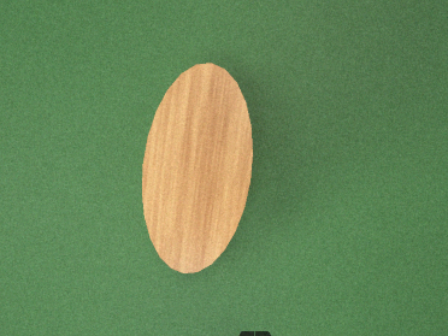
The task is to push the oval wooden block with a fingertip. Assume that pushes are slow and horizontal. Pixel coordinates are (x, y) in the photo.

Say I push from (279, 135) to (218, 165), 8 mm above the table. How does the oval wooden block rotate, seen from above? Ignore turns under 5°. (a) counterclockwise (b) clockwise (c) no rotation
c
